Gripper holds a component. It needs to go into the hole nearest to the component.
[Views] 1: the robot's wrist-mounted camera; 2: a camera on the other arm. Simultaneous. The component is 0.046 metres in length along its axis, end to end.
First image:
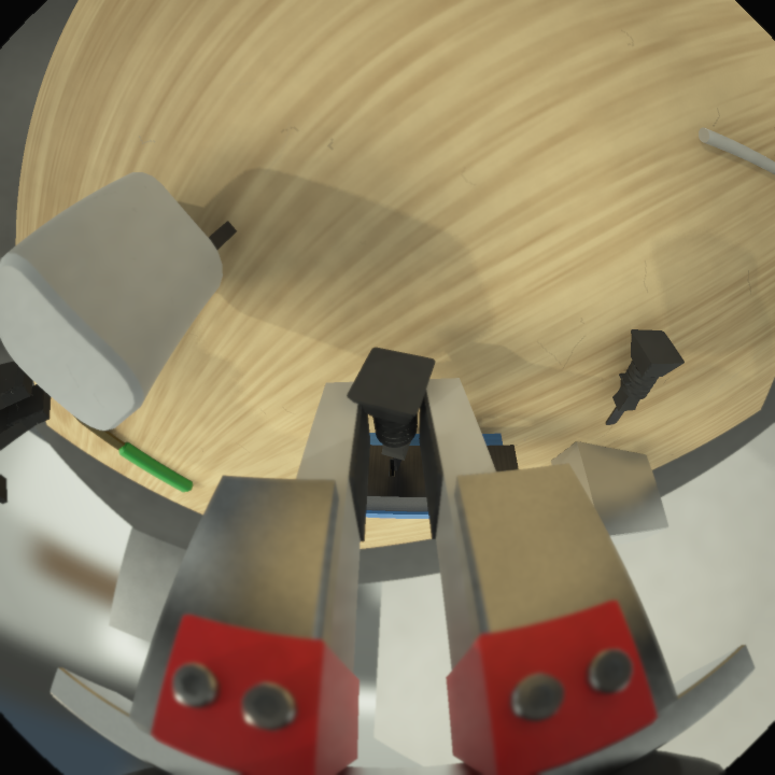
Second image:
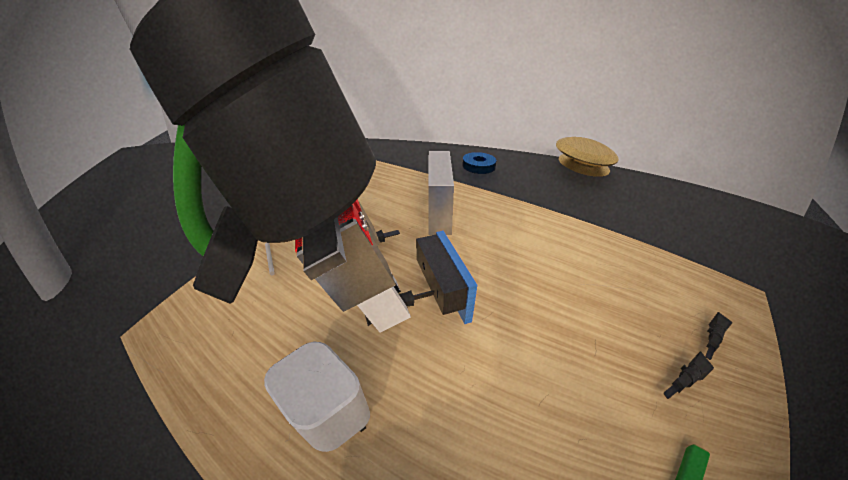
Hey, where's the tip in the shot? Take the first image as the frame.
(398, 465)
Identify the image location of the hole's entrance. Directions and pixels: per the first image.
(392, 467)
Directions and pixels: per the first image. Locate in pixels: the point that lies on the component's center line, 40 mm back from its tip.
(393, 393)
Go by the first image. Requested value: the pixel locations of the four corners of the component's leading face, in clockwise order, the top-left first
(399, 459), (401, 460), (397, 471), (395, 470)
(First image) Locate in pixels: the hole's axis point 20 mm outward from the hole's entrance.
(390, 438)
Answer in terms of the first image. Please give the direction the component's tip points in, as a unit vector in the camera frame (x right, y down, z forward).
[0.05, 0.66, 0.75]
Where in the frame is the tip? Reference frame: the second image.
(434, 292)
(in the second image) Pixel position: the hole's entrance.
(437, 294)
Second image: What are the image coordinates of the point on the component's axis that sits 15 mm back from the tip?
(411, 298)
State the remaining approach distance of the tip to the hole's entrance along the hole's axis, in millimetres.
2 mm
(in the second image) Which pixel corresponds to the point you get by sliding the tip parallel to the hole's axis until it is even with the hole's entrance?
(436, 291)
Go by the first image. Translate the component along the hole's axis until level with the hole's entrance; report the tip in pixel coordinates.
(398, 467)
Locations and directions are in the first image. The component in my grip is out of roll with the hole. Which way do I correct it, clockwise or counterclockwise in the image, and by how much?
Counterclockwise, by 17°.
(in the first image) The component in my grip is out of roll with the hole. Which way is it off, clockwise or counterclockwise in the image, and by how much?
Clockwise, by 17°.
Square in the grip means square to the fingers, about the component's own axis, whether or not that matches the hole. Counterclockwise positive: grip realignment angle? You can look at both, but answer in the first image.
+20°
